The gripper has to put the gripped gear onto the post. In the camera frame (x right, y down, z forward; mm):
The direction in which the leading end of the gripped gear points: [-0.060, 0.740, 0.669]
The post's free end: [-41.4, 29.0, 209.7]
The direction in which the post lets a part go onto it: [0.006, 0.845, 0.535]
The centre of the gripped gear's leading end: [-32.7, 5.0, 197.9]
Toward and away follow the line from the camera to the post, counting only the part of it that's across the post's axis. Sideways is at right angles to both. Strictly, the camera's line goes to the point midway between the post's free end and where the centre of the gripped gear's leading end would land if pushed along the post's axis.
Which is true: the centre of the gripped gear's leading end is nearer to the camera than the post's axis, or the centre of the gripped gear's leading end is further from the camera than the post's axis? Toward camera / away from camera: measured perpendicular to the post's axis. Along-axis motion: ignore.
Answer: Further
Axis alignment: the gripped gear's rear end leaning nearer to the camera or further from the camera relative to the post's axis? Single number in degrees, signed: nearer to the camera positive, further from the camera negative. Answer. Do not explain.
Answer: 10
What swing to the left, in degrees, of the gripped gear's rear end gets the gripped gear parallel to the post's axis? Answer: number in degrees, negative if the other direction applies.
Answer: 2
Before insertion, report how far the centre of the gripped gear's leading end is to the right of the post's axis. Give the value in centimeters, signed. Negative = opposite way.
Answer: 0.9
